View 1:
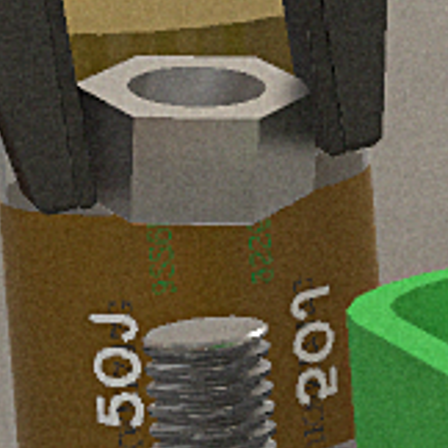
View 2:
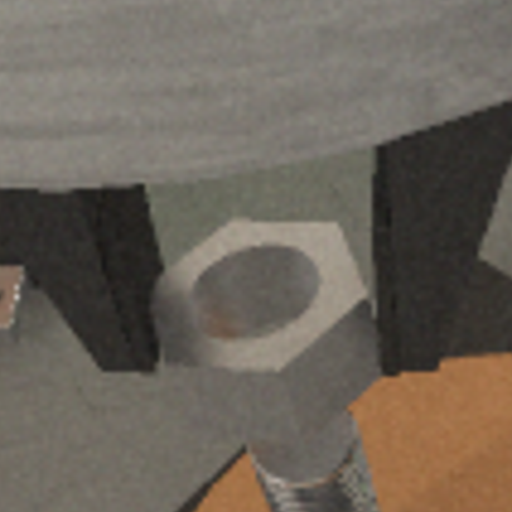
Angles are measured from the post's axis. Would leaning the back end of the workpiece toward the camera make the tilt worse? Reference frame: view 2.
No
